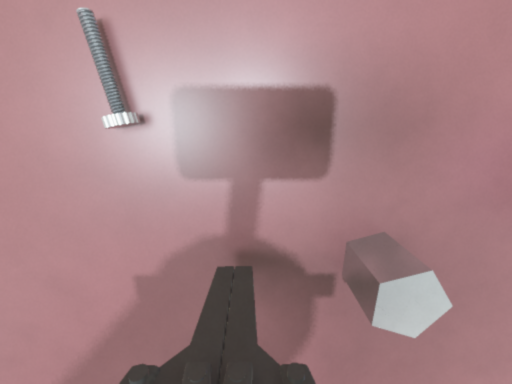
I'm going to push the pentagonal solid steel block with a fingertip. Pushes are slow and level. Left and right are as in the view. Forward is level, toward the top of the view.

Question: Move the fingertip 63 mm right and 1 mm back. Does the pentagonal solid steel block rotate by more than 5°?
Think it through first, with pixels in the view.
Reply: The push goes from (235, 277) to (365, 278).
In the view, it goes mostly right.
The center of mass is at (386, 278).
The push's line passes through the center of mass.
Pushing right, through the center of mass, slides it with almost no turn.
Answer: No.
